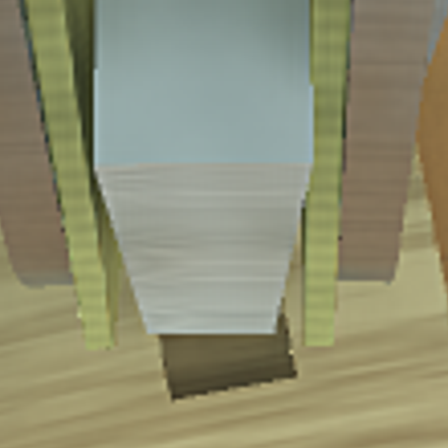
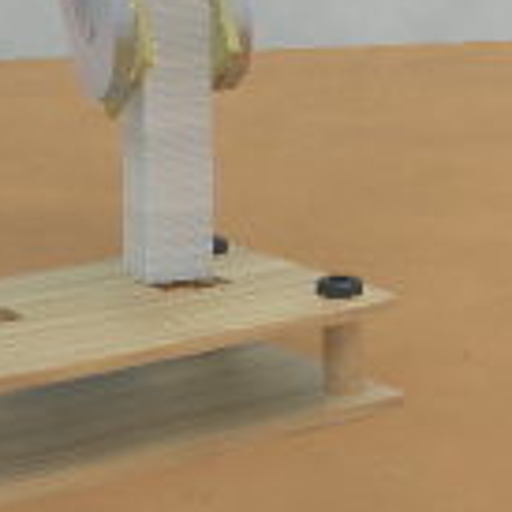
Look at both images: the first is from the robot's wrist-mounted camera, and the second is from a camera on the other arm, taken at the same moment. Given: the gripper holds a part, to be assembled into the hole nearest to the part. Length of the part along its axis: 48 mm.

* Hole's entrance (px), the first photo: (222, 327)
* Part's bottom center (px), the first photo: (210, 272)
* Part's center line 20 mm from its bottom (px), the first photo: (208, 210)
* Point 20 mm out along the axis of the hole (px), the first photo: (209, 275)
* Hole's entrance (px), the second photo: (185, 281)
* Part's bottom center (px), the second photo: (168, 273)
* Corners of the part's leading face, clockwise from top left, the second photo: (123, 268), (188, 263), (213, 277), (146, 283)
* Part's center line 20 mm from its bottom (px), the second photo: (166, 125)
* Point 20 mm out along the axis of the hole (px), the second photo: (177, 132)
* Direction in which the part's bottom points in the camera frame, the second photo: [0.01, 1.00, -0.05]
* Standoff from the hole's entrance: 0.4 mm
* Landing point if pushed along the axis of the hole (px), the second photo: (168, 276)
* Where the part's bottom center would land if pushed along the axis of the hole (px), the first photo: (210, 273)
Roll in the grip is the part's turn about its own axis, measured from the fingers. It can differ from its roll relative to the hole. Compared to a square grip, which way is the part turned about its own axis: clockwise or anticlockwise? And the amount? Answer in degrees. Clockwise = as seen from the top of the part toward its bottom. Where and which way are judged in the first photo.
0.0°
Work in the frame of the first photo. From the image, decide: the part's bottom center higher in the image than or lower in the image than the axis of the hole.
Higher
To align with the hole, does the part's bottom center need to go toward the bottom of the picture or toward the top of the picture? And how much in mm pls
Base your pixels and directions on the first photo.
4.3 mm down
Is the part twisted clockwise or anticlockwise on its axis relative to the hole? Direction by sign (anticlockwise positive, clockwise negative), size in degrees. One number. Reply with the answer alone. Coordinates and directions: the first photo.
-10.6
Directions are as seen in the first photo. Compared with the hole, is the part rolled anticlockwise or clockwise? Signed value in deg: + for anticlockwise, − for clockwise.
-10.6
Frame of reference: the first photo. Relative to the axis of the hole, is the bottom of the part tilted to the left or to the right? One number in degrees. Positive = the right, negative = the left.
-2.2
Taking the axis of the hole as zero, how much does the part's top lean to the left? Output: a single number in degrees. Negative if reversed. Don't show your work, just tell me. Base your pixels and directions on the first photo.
-2.2
